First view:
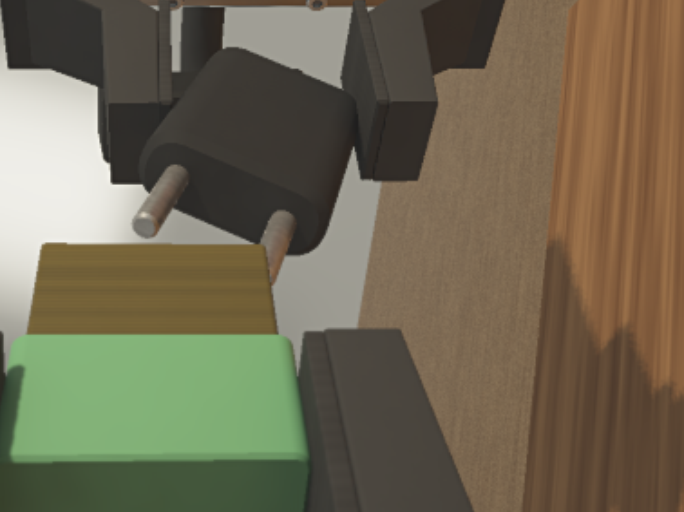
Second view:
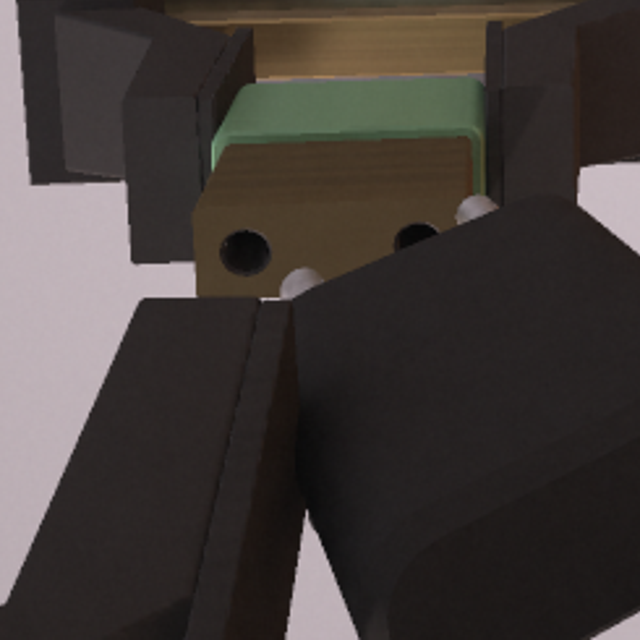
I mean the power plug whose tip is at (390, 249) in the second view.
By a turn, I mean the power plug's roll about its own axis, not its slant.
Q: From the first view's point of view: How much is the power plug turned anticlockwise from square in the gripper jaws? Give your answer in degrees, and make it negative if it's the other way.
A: -17.2
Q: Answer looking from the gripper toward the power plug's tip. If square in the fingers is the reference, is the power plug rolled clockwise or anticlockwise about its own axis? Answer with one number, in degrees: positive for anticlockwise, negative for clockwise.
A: +17.2
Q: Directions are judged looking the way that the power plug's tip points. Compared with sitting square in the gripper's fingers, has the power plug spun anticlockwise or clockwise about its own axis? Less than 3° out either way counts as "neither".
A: anticlockwise
